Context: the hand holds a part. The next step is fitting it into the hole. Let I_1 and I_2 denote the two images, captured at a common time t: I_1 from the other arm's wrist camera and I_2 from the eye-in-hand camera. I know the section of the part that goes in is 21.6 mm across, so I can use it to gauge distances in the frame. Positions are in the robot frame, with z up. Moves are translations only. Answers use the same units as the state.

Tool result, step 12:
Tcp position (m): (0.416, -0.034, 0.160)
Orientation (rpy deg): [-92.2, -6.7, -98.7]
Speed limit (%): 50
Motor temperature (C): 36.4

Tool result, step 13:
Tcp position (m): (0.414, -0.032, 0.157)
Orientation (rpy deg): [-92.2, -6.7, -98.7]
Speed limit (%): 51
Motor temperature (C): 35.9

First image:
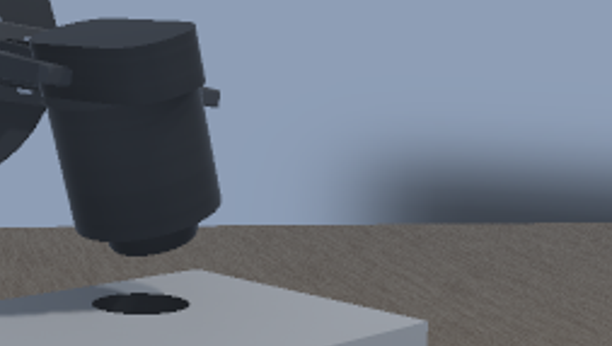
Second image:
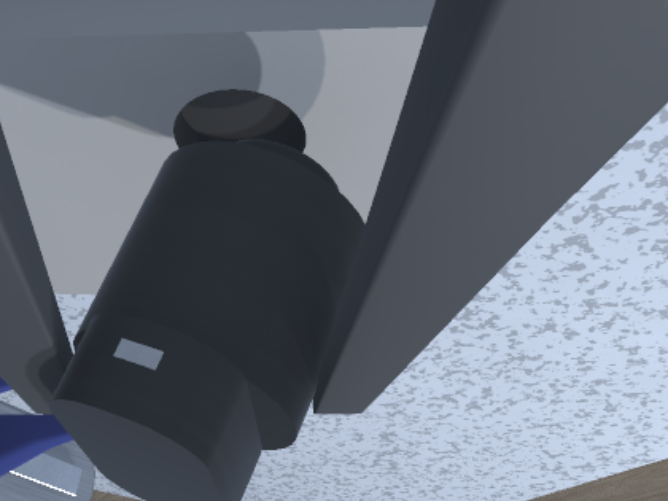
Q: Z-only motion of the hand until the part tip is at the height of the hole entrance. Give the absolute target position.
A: (0.414, -0.032, 0.143)
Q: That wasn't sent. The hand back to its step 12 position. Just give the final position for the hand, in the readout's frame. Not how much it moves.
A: (0.416, -0.034, 0.160)
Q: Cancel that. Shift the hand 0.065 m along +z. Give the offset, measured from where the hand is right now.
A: (0.000, 0.000, 0.065)
